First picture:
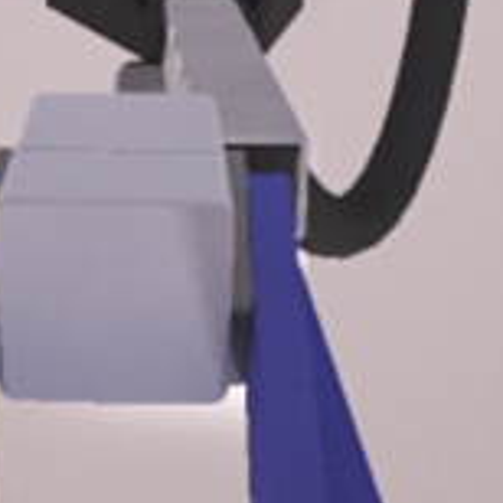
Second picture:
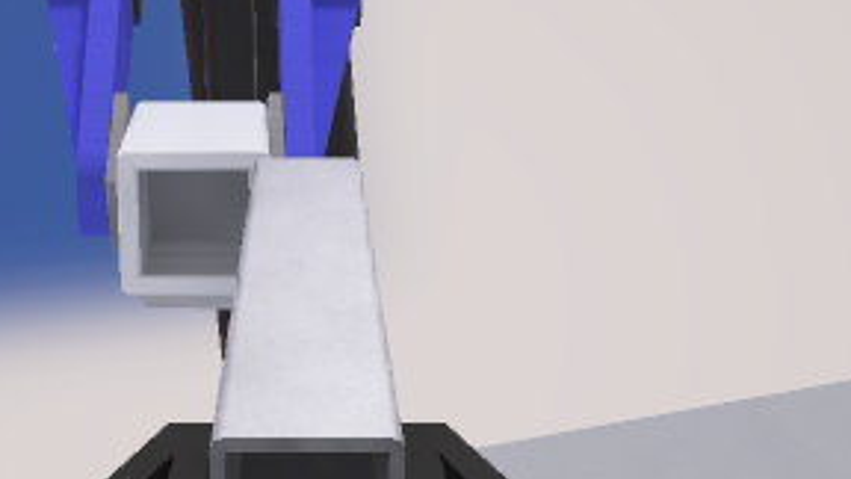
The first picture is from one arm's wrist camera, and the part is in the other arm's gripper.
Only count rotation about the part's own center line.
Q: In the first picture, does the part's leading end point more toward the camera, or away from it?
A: Toward
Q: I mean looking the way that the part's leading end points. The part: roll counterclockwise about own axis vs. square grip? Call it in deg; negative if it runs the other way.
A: 0
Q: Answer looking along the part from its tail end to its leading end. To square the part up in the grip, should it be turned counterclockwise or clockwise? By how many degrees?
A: 0°
